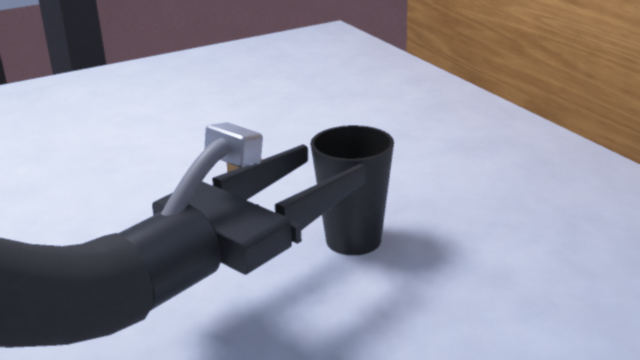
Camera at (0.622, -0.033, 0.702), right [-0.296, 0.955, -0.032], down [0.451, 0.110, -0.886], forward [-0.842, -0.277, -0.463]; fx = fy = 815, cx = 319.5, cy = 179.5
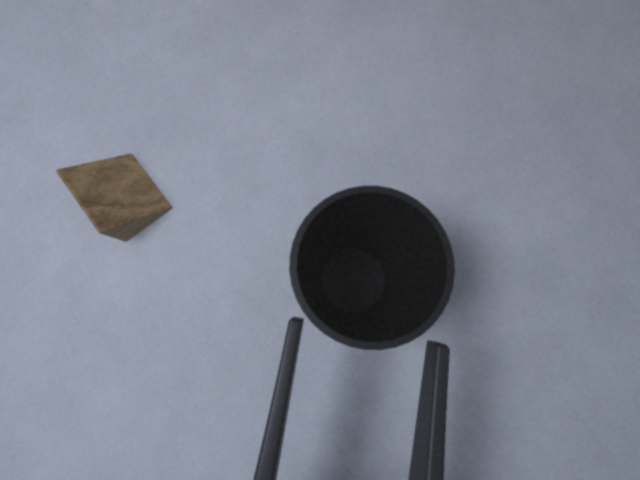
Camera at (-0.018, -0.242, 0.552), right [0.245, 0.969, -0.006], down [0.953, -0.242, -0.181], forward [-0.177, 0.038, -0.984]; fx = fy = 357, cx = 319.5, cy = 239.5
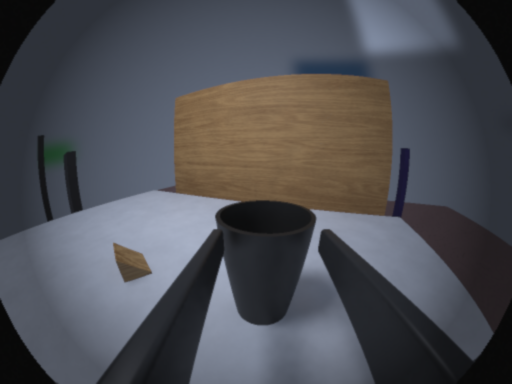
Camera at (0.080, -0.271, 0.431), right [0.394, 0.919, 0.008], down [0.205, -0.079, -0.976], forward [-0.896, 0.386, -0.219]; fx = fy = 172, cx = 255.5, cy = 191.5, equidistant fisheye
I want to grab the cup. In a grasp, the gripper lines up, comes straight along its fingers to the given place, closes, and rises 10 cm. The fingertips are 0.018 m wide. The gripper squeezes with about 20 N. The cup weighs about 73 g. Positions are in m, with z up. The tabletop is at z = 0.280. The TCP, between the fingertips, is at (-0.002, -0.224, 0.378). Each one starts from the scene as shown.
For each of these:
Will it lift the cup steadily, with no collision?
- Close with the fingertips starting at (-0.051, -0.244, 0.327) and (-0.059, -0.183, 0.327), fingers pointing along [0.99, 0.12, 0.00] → No
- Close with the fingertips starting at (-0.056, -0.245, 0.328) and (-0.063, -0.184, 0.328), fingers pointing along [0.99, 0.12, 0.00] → No
